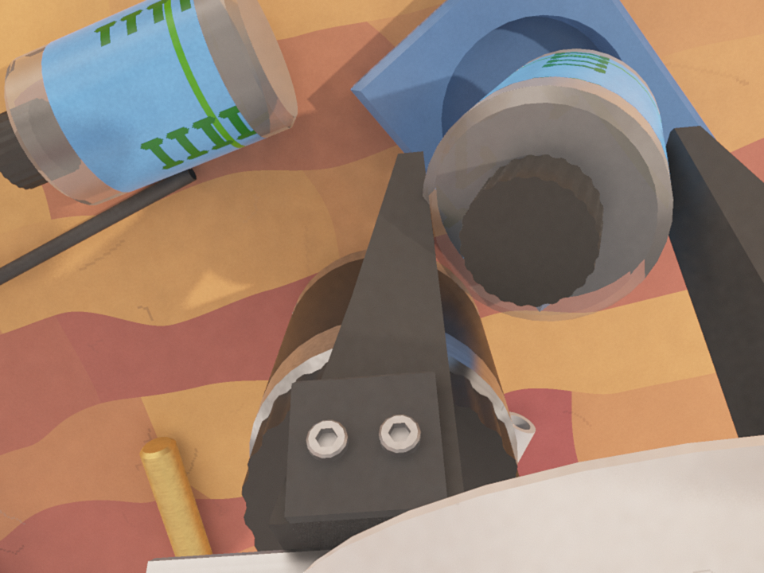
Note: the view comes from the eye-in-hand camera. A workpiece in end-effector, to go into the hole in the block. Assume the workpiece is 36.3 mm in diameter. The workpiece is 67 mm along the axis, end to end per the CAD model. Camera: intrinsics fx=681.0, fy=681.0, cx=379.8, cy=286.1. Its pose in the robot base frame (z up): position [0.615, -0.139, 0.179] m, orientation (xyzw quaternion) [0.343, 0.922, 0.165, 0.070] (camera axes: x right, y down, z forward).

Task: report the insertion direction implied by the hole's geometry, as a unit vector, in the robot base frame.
[0.00, 0.00, -1.00]

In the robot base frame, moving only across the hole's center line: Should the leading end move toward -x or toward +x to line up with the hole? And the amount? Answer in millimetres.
1.8 mm +x

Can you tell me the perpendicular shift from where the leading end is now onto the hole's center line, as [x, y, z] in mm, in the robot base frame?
[1.8, -4.9, 0.0]

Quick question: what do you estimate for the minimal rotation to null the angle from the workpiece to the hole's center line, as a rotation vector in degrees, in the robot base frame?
[-9, -16, 0]

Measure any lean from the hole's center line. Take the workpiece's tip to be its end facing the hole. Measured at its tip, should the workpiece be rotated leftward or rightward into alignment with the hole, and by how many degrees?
Leftward, 18°

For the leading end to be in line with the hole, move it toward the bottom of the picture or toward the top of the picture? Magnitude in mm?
2.5 mm up

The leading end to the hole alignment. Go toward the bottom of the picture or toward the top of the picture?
Up

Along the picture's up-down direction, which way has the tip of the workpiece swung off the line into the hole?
Upward

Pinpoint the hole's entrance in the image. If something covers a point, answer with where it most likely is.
[536, 117]

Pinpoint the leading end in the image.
[569, 137]

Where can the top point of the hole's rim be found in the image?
[544, 15]

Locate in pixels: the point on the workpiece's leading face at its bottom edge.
[563, 208]

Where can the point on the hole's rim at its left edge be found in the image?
[441, 117]

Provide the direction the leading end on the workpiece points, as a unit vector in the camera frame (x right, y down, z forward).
[0.32, -0.40, 0.86]

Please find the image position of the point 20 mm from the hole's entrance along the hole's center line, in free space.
[556, 129]

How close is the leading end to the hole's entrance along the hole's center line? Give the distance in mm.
Unclear from nearly end-on: roughly 10 to 28 mm. A look from the side would help.

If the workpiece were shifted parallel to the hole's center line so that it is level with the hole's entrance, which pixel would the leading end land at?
[555, 128]
